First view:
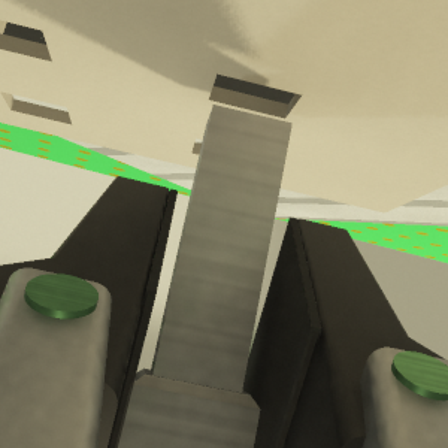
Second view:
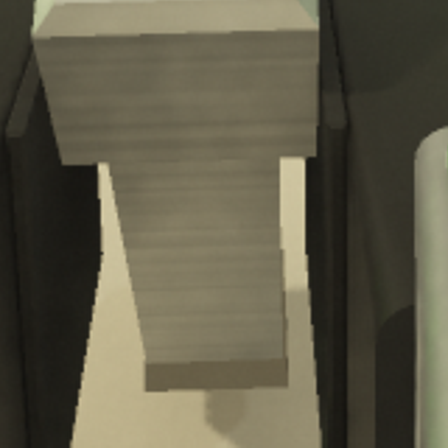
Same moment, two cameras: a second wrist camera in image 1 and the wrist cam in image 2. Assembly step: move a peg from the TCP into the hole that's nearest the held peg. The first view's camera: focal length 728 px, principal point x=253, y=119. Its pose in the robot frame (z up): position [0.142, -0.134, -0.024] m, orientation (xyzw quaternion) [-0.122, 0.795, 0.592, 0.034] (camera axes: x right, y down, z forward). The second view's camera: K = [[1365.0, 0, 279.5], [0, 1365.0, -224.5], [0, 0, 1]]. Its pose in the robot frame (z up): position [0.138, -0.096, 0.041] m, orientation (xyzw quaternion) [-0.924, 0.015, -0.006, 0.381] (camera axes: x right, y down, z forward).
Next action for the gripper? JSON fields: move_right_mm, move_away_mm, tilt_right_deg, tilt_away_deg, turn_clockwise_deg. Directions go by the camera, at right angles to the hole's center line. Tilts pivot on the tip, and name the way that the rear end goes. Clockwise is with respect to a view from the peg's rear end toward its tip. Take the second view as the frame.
{"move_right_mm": 0.0, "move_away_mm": -0.2, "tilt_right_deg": 0, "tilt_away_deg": 0, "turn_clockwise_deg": 0}
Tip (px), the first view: x=247, y=124
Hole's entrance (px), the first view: x=253, y=97
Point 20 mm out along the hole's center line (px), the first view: x=215, y=272
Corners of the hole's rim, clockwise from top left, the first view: x=216, y=73, x=302, y=95, x=285, y=118, x=208, y=100
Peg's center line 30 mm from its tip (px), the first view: x=189, y=403
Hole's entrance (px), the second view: x=216, y=318
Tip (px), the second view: x=214, y=294
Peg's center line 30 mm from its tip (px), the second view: x=190, y=39
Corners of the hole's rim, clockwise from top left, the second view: x=148, y=253, x=283, y=249, x=288, y=387, x=143, y=392
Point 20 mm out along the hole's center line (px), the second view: x=204, y=171
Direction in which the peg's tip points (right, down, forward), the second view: [0.01, 0.70, 0.71]
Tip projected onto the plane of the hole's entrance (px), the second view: x=216, y=314
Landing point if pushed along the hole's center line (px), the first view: x=252, y=98
